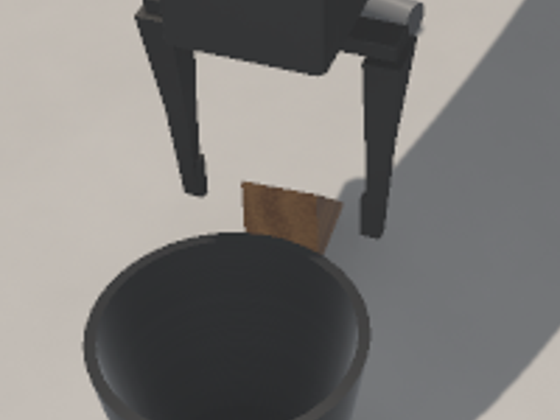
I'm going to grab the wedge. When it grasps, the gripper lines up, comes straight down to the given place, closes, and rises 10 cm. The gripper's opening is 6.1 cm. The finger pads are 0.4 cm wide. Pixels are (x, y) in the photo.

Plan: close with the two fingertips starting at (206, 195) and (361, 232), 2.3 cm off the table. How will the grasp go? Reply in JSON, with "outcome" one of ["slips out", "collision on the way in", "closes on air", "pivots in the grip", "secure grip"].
{"outcome": "secure grip"}
